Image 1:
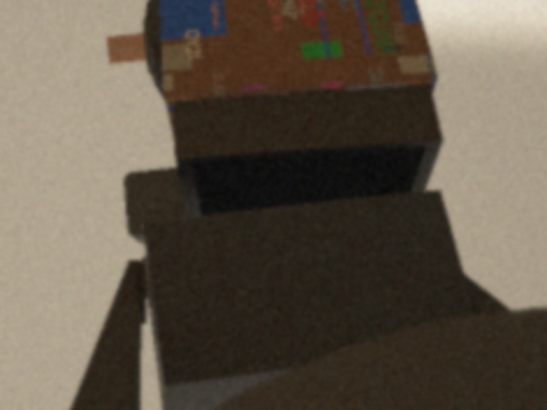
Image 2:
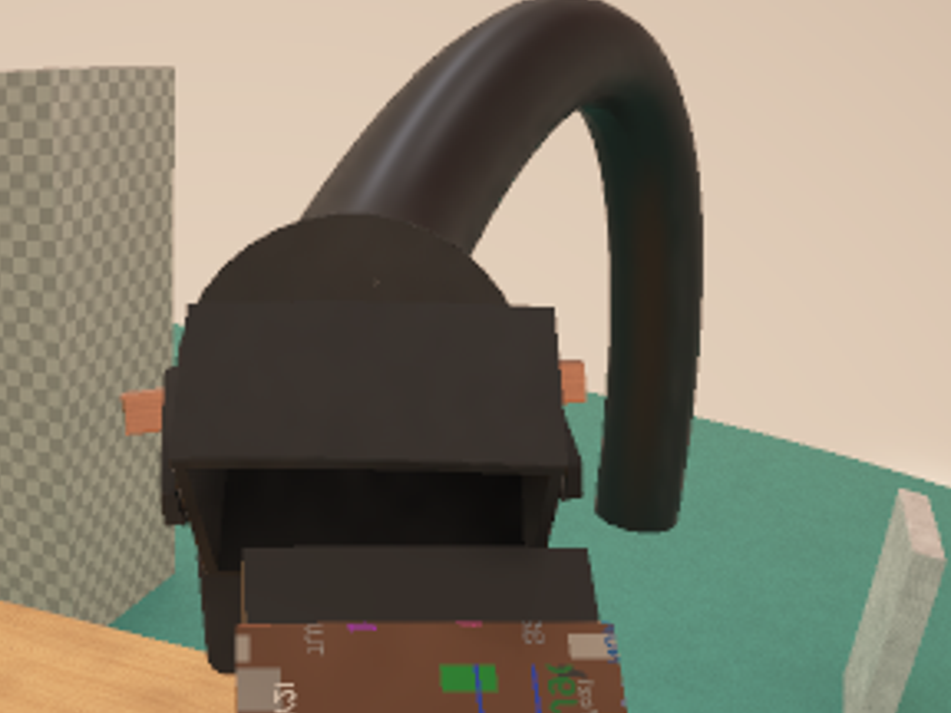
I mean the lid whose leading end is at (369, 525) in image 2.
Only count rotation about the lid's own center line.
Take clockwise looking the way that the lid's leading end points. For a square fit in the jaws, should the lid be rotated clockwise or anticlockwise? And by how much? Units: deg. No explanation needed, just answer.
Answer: 0 degrees
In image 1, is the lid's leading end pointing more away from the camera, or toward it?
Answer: Away
